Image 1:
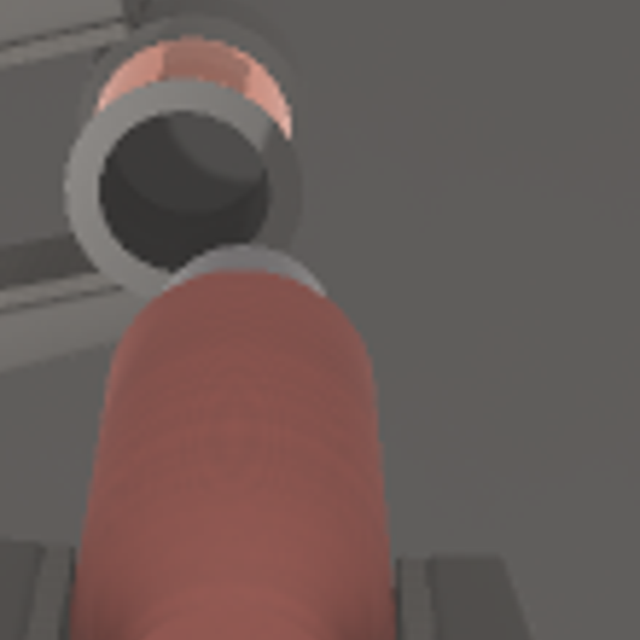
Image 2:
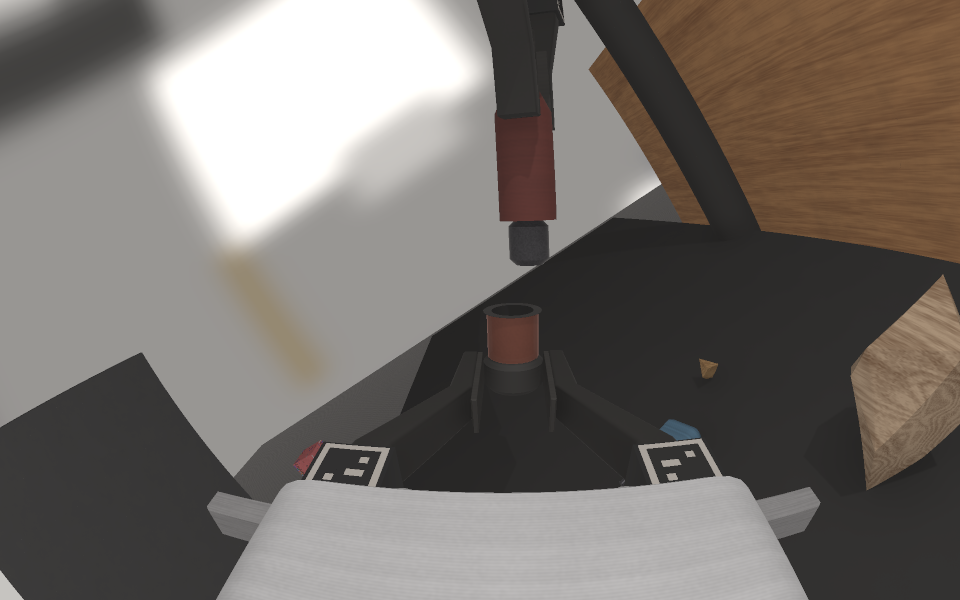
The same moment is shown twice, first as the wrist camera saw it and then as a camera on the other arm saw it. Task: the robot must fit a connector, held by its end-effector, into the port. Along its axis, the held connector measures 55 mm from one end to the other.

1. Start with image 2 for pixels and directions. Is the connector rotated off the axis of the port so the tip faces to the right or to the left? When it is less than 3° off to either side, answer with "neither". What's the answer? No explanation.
neither
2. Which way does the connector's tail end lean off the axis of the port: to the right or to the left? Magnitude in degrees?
Left, 1°
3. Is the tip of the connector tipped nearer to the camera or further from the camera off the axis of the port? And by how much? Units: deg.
Nearer, 1°
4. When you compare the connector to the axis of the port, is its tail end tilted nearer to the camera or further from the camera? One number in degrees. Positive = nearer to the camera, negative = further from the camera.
-1
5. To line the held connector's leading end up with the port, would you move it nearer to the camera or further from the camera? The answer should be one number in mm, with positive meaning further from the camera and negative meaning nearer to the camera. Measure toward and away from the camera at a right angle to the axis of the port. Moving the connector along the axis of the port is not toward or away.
-3.8
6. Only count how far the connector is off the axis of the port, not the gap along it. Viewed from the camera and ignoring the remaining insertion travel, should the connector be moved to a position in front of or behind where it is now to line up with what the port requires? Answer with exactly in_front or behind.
in_front
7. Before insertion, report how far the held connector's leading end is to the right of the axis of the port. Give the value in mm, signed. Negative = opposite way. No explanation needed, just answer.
5.7
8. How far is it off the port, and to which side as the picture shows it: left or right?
5.7 mm to the right
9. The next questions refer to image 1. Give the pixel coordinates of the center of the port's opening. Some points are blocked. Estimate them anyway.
(184, 193)
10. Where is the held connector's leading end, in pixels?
(244, 318)
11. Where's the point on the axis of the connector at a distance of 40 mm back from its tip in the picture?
(234, 572)
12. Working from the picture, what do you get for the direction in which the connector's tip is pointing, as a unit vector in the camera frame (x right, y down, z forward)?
[0.09, -0.33, 0.94]
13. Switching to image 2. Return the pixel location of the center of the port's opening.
(512, 310)
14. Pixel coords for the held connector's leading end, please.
(529, 264)
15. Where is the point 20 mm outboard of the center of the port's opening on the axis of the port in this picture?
(511, 247)
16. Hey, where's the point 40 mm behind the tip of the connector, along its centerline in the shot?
(524, 138)
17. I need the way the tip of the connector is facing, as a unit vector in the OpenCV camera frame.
[0.05, 0.97, 0.22]
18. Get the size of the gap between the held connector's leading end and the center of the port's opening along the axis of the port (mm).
14.1 mm
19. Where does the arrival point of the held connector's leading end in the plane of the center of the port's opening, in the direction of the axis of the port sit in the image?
(530, 306)
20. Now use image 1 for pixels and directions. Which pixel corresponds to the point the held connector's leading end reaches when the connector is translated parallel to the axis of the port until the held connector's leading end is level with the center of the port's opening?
(248, 250)
